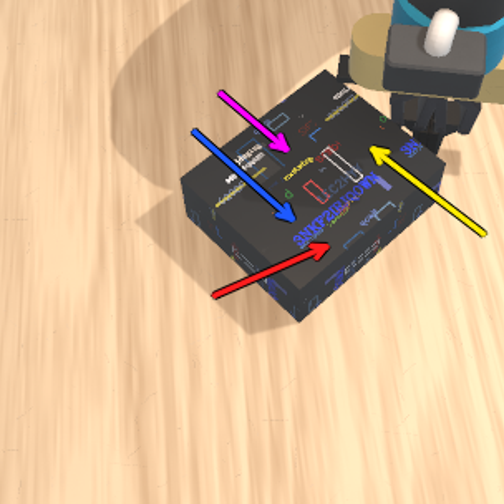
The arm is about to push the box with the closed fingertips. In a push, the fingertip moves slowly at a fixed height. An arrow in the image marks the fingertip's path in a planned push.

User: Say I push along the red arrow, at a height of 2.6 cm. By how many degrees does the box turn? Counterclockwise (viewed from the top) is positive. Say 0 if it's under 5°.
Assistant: 27
